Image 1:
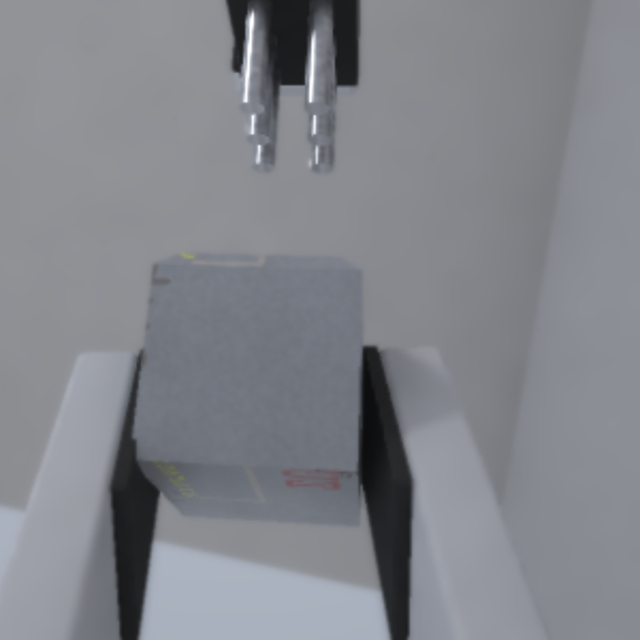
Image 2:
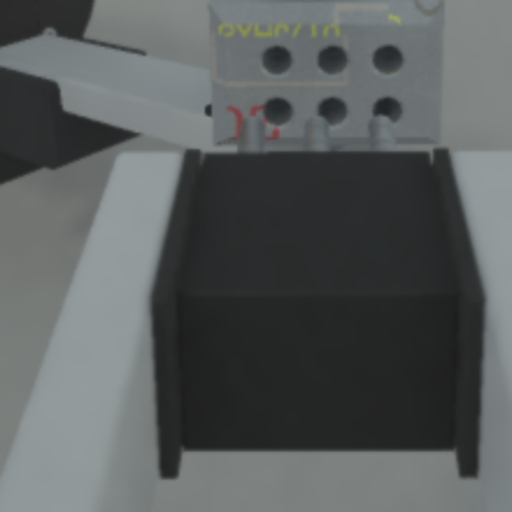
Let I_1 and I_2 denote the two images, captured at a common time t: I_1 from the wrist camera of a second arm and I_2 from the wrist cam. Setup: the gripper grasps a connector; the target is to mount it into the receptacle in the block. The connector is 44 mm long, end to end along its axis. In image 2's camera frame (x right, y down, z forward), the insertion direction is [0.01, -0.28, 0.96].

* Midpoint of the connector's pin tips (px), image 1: (288, 139)
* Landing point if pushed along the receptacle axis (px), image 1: (279, 296)
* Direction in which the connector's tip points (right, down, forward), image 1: [-0.08, 0.89, -0.45]
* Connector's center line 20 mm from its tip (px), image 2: (317, 238)
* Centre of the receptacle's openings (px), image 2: (332, 87)
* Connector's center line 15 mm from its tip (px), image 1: (294, 42)
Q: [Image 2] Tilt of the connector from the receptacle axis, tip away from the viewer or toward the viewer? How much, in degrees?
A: 0°
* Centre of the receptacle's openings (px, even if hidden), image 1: (278, 303)
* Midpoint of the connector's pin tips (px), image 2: (316, 156)
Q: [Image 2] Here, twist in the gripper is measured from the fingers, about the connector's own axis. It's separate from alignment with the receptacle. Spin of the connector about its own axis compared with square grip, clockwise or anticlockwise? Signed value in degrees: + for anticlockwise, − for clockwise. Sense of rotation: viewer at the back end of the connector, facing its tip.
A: 0
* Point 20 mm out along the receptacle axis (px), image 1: (287, 158)
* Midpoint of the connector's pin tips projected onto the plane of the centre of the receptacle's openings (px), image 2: (316, 89)
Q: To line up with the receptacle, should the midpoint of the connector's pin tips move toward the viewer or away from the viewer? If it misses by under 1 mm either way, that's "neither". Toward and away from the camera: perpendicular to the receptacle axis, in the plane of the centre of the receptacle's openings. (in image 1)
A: Away
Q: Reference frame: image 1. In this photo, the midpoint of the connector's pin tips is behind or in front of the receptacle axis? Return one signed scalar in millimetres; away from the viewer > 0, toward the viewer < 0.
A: -2.3
